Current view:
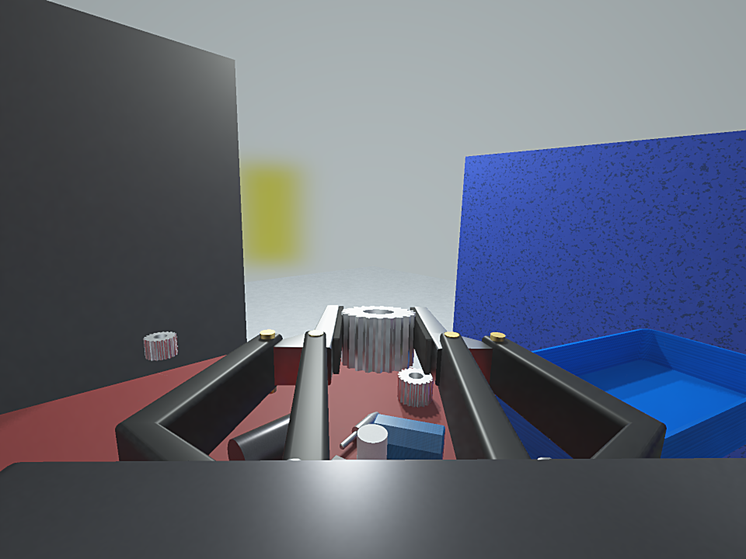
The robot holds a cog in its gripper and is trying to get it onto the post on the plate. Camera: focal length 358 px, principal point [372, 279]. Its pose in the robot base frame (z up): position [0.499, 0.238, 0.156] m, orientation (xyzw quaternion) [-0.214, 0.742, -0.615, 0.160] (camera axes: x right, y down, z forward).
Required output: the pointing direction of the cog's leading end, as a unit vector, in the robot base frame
[-0.07, 0.10, -0.99]

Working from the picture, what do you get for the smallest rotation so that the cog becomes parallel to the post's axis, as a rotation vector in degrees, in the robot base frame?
[-6, -4, 0]

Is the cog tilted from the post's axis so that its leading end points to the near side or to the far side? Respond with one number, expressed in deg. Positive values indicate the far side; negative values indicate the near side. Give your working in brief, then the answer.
Leading end at [377, 361]
20 mm back along its center line: [378, 312]
If it were straight, that would be at [378, 314]
The difference has a component of 1.7 px to the far side
At about 0.71 px/mm, that's 1.7 / 0.71 = 2.4 mm
Its upper end leans asin(2.4 / 20) = 7° that way, so its leading end points to the near side
So: -7

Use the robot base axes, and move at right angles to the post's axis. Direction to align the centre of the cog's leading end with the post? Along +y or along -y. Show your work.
Move right ≈ -1.1 mm, along [-0.87, -0.50, 0.00]
Move to the far side ≈ -3.0 mm, along [0.50, -0.87, 0.00]
y: -1.1 × -0.5 + -3.0 × -0.87 = 3.2 mm
So: +y

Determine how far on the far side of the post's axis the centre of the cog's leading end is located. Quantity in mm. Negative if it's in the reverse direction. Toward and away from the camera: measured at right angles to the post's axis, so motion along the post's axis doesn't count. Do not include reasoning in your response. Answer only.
+3.0
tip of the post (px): [372, 433]
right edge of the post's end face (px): [387, 433]
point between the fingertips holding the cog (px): [376, 320]
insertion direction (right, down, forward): [-0.03, 0.98, 0.19]
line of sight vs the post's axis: 56°
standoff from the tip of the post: 30.5 mm
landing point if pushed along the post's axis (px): [375, 428]
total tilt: 7°
